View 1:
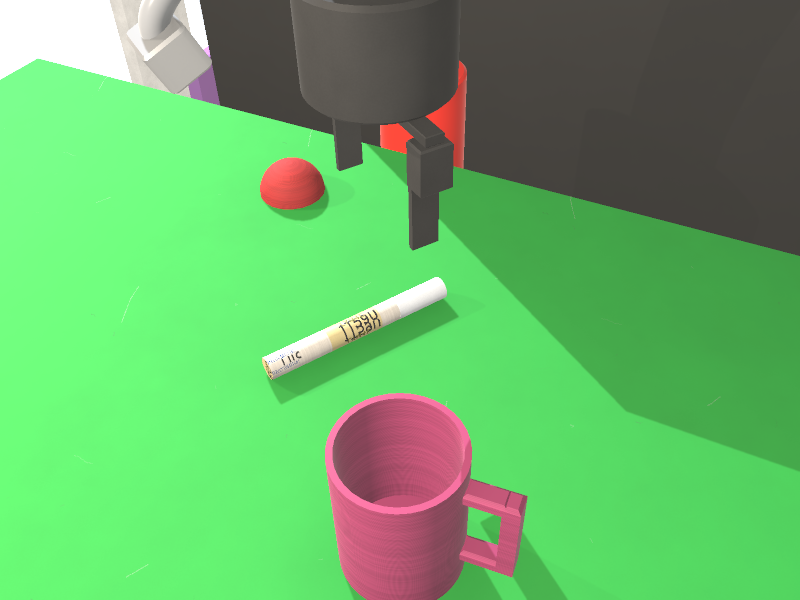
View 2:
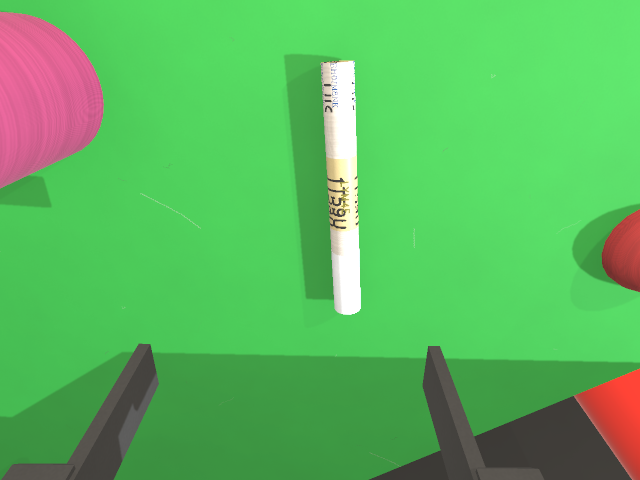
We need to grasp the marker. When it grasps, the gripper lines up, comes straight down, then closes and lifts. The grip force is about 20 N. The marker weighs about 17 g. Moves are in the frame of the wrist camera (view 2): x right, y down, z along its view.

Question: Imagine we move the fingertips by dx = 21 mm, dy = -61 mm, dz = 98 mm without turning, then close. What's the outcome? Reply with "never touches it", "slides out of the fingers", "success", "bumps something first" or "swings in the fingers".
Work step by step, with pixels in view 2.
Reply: Open fingertips: (263, 200) and (419, 201)
Their height above the table: 6 mm
Way in: clear.
The fingers overlap it by 10 mm from their tips.
Width at the pads: 16 mm
Once gripped, the pads press on it head-on.
Weight: about 17 g
Center of mass: (343, 201), 1 mm horizontally from the middle of where it's gripped
The pads can hold that.
Answer: success

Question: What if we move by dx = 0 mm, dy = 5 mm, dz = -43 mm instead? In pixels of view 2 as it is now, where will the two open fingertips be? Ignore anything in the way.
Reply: (78, 442) and (473, 445)
